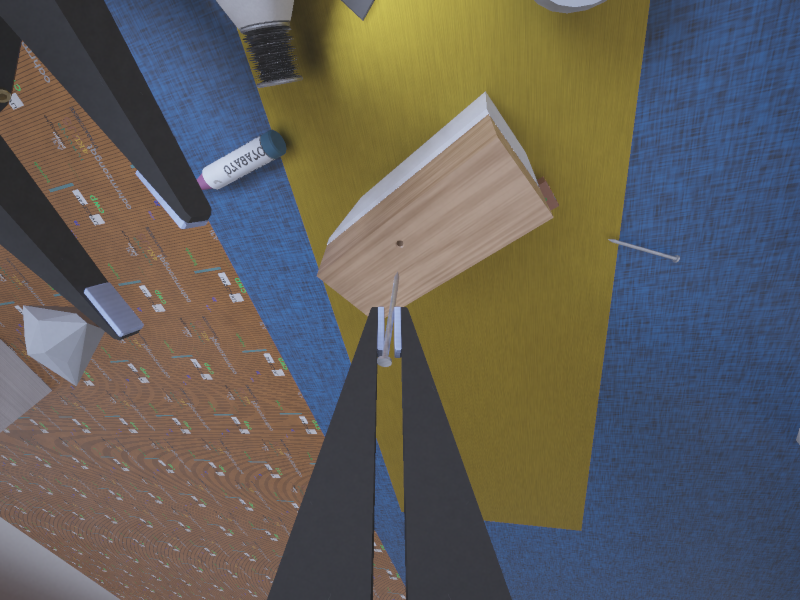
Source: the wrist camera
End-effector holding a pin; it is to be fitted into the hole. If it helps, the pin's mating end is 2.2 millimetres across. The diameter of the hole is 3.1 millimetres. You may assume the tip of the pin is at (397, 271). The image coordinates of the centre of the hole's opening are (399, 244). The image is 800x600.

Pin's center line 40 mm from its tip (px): (385, 352)
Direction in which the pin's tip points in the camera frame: [0.11, -0.72, 0.69]
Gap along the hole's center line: 17.0 mm
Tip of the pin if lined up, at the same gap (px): (397, 268)
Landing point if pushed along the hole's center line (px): (399, 247)
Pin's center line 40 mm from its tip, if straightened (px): (391, 348)

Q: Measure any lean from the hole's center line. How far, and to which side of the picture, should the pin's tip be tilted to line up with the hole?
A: 2.3° to the left

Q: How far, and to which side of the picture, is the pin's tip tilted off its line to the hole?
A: 2.3° to the right

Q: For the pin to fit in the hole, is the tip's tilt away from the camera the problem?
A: No
